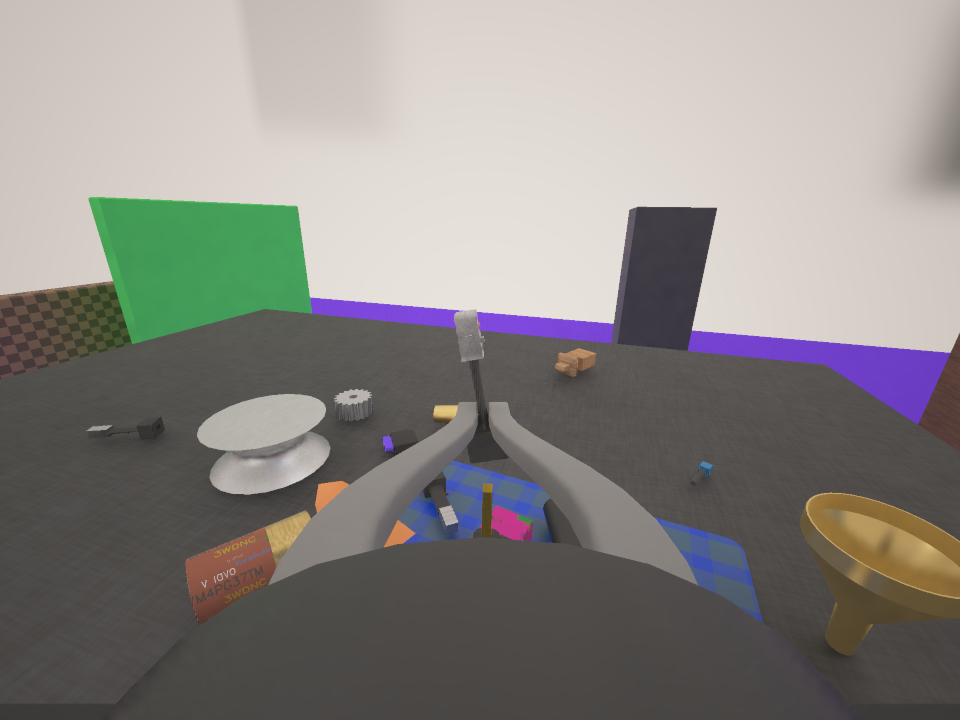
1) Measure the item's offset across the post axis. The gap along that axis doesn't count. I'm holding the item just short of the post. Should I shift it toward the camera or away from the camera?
I should shift it toward the camera.

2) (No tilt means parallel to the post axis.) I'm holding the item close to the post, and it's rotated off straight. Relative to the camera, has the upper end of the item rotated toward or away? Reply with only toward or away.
away

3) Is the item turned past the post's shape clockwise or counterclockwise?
counterclockwise

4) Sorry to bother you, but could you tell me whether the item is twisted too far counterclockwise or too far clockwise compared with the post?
Counterclockwise

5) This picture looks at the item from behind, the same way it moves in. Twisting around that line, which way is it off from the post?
Counterclockwise.

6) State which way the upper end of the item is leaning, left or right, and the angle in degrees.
Left, 10.4 degrees

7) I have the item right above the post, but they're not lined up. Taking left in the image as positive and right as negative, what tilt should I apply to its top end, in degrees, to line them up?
-10.4°

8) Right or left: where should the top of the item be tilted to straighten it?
right
